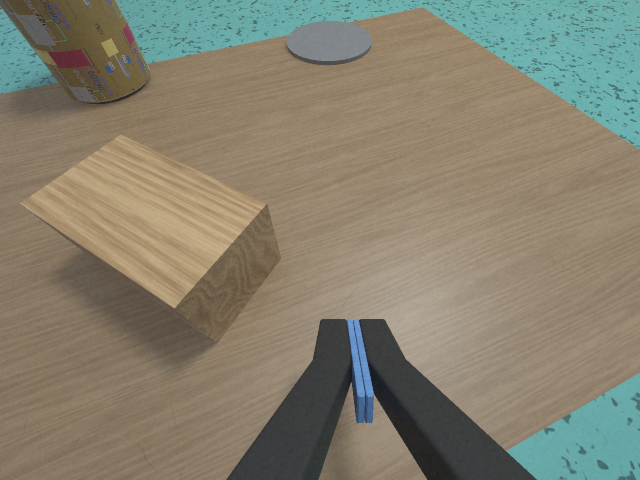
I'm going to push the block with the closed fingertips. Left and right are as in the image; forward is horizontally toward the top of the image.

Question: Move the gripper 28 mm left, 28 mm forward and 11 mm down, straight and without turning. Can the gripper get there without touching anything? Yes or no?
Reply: Yes

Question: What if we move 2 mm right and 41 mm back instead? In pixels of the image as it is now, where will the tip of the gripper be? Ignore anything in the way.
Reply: (368, 468)

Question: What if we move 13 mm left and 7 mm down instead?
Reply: (318, 335)
